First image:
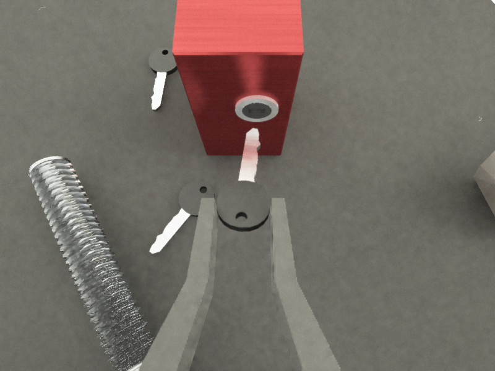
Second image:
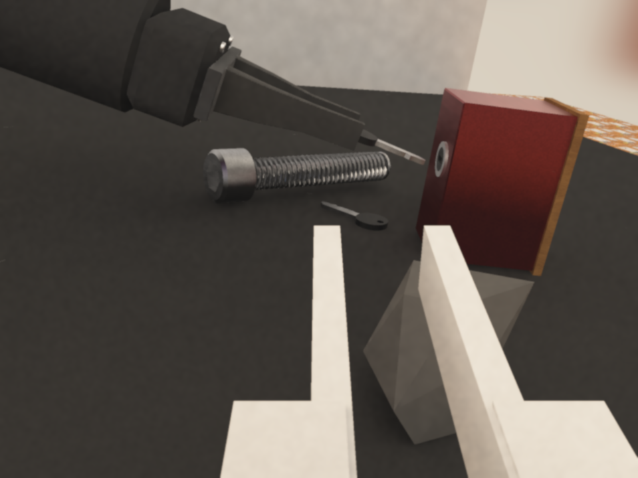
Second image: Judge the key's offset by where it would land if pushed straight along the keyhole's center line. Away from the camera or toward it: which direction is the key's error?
Away from the camera.
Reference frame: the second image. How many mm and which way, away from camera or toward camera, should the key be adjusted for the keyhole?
1.4 mm toward the camera.
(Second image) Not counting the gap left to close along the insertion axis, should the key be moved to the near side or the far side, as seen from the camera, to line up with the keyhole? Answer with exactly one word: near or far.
near
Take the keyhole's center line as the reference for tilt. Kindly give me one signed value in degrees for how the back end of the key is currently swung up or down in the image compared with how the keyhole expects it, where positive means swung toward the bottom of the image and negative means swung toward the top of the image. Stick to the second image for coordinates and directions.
-16°
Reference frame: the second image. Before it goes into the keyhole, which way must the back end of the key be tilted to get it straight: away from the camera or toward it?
The back end must be tilted 3° toward the camera.
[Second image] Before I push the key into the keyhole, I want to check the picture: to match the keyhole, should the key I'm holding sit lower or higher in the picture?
higher
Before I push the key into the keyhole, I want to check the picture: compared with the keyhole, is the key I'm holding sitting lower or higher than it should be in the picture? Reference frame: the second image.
lower
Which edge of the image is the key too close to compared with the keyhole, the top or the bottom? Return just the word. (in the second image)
bottom
